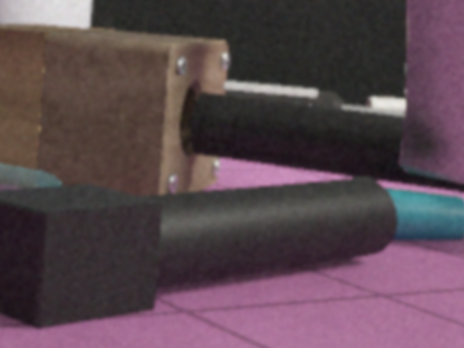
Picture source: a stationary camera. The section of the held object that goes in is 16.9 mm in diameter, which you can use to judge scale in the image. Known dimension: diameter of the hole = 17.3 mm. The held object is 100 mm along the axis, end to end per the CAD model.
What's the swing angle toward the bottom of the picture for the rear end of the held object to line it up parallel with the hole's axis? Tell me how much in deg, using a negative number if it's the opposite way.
-1

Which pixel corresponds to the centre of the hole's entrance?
x=192, y=118

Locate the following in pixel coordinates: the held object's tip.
x=201, y=123

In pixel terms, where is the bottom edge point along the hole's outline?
x=188, y=150

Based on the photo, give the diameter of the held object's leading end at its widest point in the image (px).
64

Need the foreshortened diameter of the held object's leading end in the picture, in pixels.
21

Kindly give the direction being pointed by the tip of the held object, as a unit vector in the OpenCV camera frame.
[-0.89, -0.09, 0.46]

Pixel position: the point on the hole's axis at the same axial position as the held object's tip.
x=201, y=119

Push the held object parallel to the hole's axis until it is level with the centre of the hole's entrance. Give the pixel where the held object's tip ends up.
x=191, y=122

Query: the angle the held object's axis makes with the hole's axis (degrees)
2
